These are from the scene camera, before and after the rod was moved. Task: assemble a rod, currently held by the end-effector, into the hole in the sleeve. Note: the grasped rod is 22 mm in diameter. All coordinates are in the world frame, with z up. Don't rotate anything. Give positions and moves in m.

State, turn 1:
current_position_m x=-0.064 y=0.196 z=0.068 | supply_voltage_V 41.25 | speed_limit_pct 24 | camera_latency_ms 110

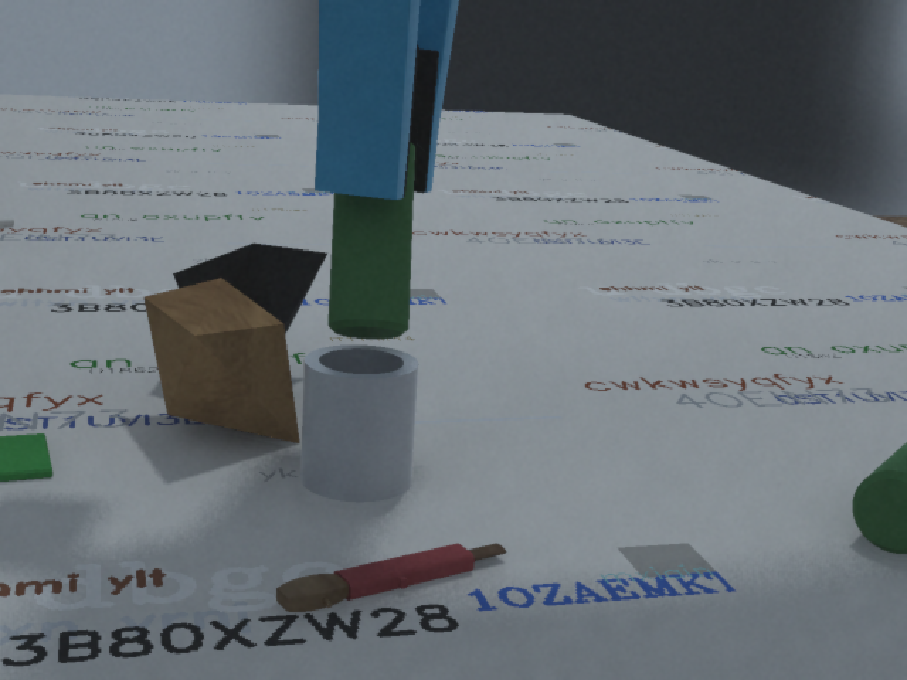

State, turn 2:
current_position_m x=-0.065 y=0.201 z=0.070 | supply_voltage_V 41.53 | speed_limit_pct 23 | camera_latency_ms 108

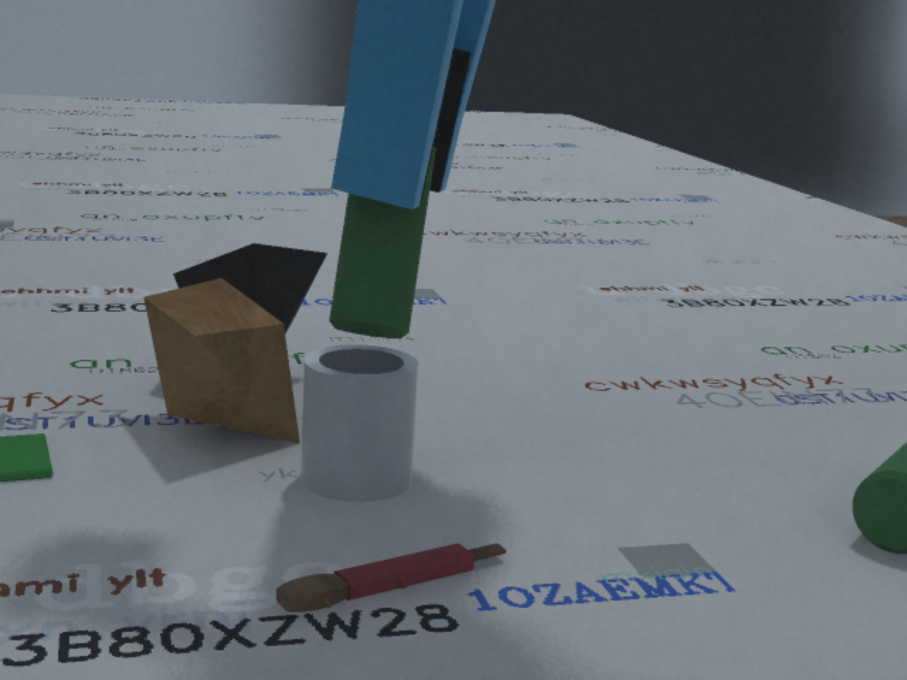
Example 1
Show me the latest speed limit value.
23%
